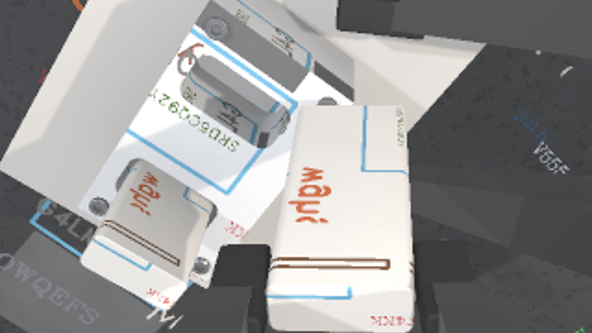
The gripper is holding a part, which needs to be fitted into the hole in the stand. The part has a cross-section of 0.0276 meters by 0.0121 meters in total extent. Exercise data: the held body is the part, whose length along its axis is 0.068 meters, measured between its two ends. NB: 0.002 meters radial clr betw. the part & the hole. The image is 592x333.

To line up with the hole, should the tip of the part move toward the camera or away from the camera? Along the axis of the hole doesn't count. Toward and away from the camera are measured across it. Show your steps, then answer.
Tip at (351, 125), hole at (235, 103)
Gap along the axis ≈ 21.6 mm
Pushed straight in, it lands at (351, 94)
Its miss has a component of 32.3 px toward the camera
Scale that way ≈ 3.26 px/mm
Offset = 32.3 / 3.26 = 9.9 mm
Answer: away
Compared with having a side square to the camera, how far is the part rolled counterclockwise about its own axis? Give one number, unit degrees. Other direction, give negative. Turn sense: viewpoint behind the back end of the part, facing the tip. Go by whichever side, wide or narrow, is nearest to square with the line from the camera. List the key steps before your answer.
Across its tip, its midline runs from (300, 124) to (403, 125)
Square to the camera, that would run from (300, 121) to (403, 128)
So it's rolled about 4° counterclockwise
Answer: 4
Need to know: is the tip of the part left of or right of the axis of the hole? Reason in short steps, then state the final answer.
Tip at (351, 125), hole at (235, 103)
Gap along the axis ≈ 21.6 mm
Pushed straight in, it lands at (351, 94)
Its miss has a component of 112.6 px right
Scale that way ≈ 3.47 px/mm
Offset = 112.6 / 3.47 = 32.4 mm
Answer: right
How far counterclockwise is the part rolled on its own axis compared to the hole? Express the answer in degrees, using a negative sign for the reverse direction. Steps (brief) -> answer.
Across its tip, its midline runs from (300, 124) to (403, 125)
Matched to the hole, that would run from (310, 96) to (391, 152)
So it's rolled about 38° counterclockwise
Answer: 38
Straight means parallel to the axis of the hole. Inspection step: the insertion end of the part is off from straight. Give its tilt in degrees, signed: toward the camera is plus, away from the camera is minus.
7°
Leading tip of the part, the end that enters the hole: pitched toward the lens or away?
Toward the lens
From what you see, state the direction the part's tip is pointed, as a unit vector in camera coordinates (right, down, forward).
[0.06, -0.64, 0.77]
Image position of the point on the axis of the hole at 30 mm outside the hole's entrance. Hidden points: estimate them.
(219, 149)
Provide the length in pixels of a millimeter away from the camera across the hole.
3.2
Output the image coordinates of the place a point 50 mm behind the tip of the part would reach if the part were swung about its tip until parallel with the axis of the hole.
(351, 226)
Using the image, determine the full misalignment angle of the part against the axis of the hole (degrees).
7°
